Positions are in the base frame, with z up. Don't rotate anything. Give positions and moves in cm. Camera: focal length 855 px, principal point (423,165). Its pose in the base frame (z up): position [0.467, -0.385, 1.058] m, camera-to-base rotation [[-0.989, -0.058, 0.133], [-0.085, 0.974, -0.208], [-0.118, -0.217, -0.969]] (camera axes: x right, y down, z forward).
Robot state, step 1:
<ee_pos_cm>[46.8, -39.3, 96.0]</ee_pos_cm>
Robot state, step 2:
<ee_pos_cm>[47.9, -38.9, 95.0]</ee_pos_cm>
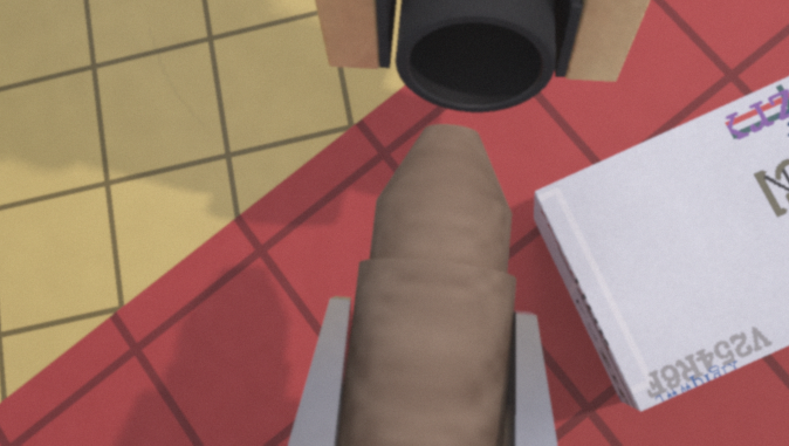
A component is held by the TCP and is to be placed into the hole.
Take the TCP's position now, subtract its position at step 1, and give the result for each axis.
[1.1, 0.4, -1.0]

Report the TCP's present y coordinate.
-38.9 cm

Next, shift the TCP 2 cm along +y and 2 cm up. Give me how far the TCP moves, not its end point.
[0.0, 2.0, 2.0]

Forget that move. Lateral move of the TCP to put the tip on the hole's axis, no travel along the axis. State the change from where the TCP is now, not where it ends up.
[-0.3, 0.0, 0.1]
